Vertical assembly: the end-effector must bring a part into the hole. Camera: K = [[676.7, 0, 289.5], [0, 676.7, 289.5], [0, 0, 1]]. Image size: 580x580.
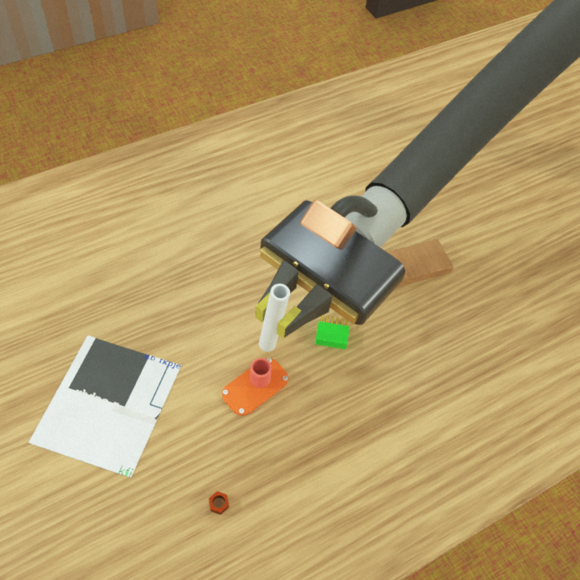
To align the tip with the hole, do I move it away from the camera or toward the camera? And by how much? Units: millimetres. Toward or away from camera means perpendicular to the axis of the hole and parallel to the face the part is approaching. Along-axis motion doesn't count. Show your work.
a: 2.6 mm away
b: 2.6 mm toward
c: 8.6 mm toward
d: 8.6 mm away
Tip at (267, 344), hole at (261, 367)
Gap along the axis ≈ 30.3 mm
Pushed straight in, it lands at (265, 359)
Its miss has a component of 8.3 px away from the camera
Scale that way ≈ 0.96 px/mm
Offset = 8.3 / 0.96 = 8.6 mm
=> c
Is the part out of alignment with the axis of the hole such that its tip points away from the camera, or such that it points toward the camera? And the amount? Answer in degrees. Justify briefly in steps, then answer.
If it were straight, the part would be seen about 28° from end-on
It's seen about 26° from end-on
Its tail end leans 28 - 26 = 2° toward the camera, so its tip points away from the camera
=> 2° away
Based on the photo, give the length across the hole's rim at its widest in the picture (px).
17
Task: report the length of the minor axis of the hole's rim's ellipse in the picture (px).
15
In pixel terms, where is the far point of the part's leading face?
(268, 336)
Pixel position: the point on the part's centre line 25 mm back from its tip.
(270, 331)
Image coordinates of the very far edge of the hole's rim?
(261, 359)
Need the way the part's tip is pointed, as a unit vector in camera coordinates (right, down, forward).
[-0.14, 0.49, 0.86]
